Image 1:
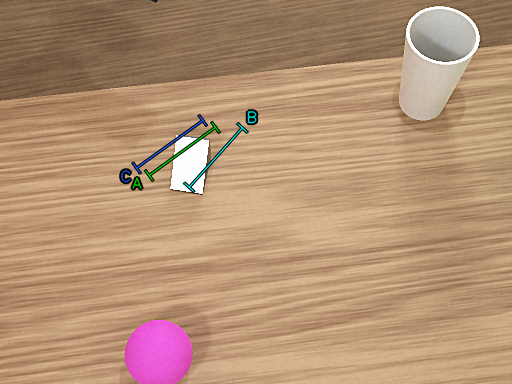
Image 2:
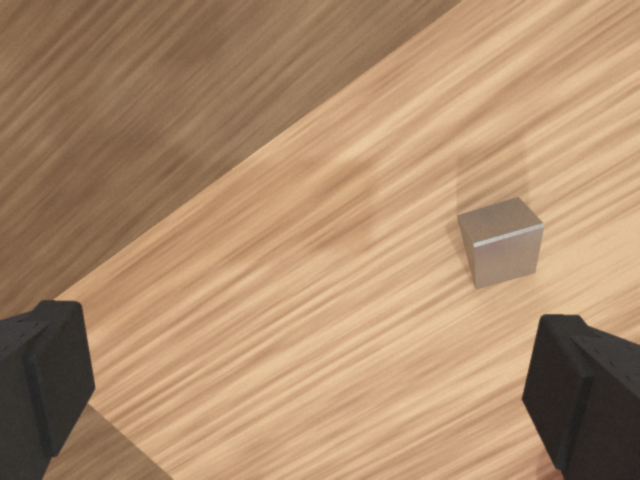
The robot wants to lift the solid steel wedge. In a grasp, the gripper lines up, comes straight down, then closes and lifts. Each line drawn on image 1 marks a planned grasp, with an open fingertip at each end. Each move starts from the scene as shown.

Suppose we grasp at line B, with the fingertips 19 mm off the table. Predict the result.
It slips out of the fingers as they lift.

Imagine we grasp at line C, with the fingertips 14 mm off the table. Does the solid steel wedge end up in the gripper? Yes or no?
No
